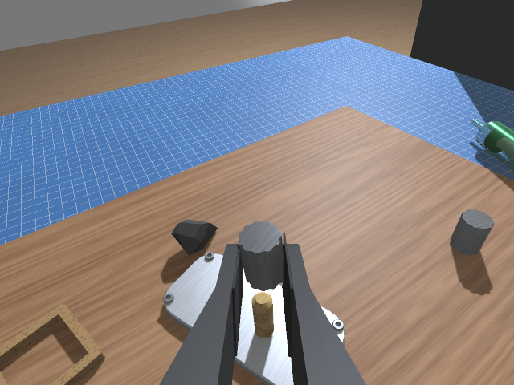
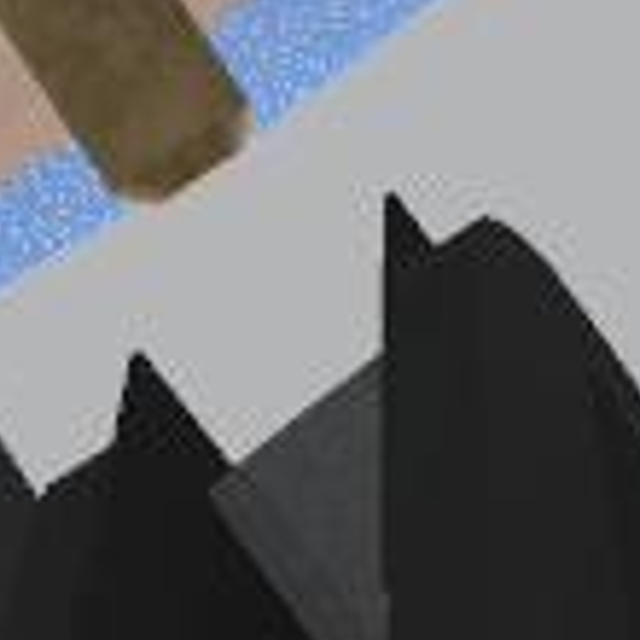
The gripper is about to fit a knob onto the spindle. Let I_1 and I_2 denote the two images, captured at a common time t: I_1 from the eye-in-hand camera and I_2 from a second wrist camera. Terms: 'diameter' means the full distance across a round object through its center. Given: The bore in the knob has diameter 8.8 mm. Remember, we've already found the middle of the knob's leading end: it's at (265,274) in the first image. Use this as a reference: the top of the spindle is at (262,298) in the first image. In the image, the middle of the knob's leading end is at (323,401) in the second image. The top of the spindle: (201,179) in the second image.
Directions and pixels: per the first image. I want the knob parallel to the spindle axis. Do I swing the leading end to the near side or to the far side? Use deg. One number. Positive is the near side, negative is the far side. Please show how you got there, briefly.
If it were straight, the knob would be seen about 37° from end-on
It's seen about 38° from end-on
Its back end leans 38 - 37 = 1° to the far side, so its leading end points to the near side
So: -1
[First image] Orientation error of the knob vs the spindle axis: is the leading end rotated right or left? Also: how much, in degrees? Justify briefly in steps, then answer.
Leading end at (265,274)
20 mm back along its center line: (259,237)
If it were straight, that would be at (262,238)
The difference has a component of 3.1 px left
At about 2.92 px/mm, that's 3.1 / 2.92 = 1.1 mm
Its back end leans asin(1.1 / 20) = 3° that way, so its leading end points right
So: 3° right
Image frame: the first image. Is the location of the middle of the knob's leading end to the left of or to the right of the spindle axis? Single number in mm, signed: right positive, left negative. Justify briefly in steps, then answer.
Leading end at (265,274), spindle at (262,298)
Gap along the axis ≈ 12.8 mm
Pushed straight on, it lands at (266,293)
Its miss has a component of 4.6 px right
Scale that way ≈ 2.49 px/mm
Offset = 4.6 / 2.49 = 1.8 mm
So: 1.8
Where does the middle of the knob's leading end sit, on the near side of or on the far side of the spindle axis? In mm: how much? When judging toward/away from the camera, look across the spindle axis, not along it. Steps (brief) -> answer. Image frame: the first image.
The first image: leading end at (265,274), spindle at (262,298)
The second image: leading end at (323,401), spindle at (201,179)
Let g be the gap along the axis, d the offset away from the first image's camera, and s the offset to the right in the first image
s ≈ 1.8 mm
In the first image it looks 8.7 mm out along the axis: 0.55 g + 0.84 d - 0.01 s = 8.7
In the second image it looks 12.9 mm out along the axis: 1.0 g + 0.06 d + 0.02 s = 12.9
Solving: g = 12.7 mm, d = 2.0 mm
So: 2.0 mm to the far side
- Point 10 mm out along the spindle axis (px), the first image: (260,283)
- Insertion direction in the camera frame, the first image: [0.05, 0.77, 0.63]
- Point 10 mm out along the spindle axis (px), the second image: (310,344)
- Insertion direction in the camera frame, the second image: [-0.56, -0.82, 0.11]
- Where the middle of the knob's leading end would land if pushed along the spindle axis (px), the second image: (185,193)
